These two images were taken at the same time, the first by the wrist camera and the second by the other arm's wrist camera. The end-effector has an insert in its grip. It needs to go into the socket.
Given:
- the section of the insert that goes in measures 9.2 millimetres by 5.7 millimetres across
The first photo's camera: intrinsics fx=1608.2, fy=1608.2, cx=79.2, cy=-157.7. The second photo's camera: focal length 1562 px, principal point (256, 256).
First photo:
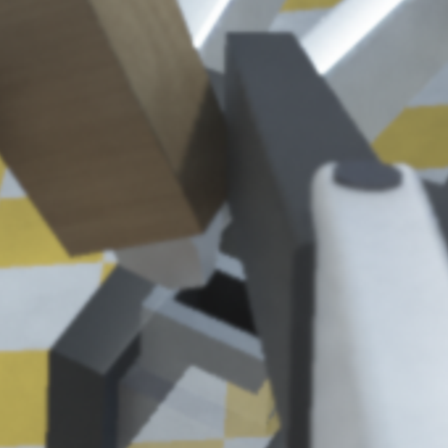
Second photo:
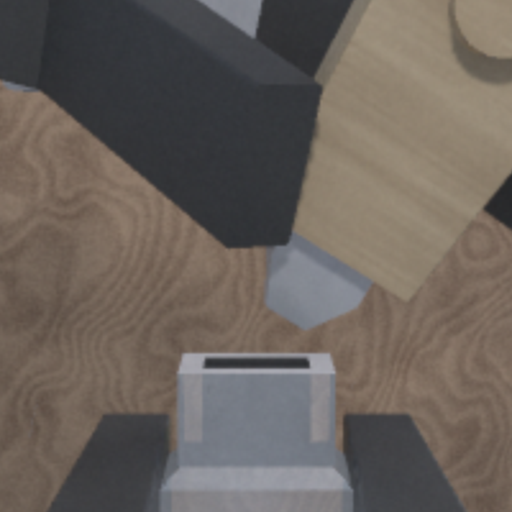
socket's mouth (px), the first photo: (230, 299)
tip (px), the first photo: (192, 279)
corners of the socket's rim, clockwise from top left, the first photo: (201, 261), (289, 299), (260, 340), (171, 300)
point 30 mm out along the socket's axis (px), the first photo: (247, 45)
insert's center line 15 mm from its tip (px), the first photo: (120, 145)
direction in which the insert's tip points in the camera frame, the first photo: [0.46, 0.87, 0.17]
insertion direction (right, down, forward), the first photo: [0.00, 0.87, 0.49]
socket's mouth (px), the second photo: (256, 363)
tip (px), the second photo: (285, 316)
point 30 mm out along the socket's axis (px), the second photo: (256, 26)
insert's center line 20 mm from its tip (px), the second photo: (403, 131)
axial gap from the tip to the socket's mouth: 3.8 mm
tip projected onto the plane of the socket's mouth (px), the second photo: (284, 357)
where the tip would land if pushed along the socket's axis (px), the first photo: (191, 308)
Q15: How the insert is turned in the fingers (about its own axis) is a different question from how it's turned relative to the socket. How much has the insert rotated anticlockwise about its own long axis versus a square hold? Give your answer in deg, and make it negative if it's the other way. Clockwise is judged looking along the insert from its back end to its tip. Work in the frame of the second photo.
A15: -31
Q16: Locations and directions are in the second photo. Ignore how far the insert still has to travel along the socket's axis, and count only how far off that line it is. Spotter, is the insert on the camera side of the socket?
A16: No
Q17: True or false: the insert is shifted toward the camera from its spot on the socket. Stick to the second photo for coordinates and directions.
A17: False
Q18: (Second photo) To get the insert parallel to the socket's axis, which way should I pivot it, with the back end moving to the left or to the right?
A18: left
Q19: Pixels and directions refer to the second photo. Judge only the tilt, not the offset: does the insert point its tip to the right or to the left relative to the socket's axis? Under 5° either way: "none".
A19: left
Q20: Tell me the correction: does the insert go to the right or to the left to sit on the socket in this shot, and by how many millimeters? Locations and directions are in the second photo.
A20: To the left, 2.6 millimeters
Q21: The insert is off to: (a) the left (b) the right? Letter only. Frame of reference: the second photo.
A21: b
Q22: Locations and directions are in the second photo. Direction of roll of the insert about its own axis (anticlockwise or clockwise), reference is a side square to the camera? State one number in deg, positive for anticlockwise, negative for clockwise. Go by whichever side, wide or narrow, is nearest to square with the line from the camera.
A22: 10
